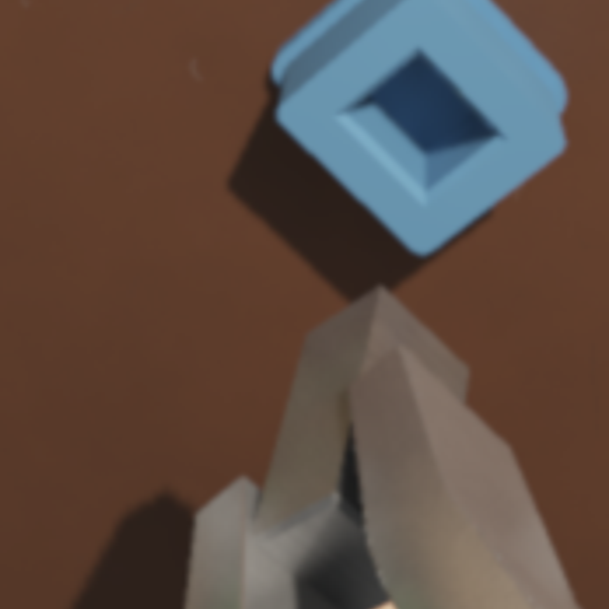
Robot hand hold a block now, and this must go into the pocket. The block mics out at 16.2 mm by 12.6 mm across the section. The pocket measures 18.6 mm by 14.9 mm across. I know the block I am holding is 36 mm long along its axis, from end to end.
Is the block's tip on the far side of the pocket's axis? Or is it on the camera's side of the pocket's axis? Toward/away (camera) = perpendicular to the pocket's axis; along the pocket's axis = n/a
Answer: far side

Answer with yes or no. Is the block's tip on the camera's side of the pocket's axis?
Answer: no

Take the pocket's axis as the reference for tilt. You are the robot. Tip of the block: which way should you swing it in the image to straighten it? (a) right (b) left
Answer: b

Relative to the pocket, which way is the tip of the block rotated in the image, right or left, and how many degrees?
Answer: Right, 7 degrees

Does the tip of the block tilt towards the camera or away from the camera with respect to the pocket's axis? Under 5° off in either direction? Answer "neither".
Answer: towards

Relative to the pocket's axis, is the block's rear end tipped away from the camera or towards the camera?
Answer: away
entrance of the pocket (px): (422, 128)
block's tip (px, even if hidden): (388, 347)
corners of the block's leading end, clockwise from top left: (317, 330), (381, 288), (460, 363), (395, 402)
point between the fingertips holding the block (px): (352, 483)
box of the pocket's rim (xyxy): [345, 57, 497, 196]
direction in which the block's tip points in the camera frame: [0.21, -0.65, 0.73]
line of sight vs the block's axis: 41°
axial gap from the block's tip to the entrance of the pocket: 54.1 mm
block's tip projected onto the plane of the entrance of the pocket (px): (392, 154)
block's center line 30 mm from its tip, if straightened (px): (384, 503)
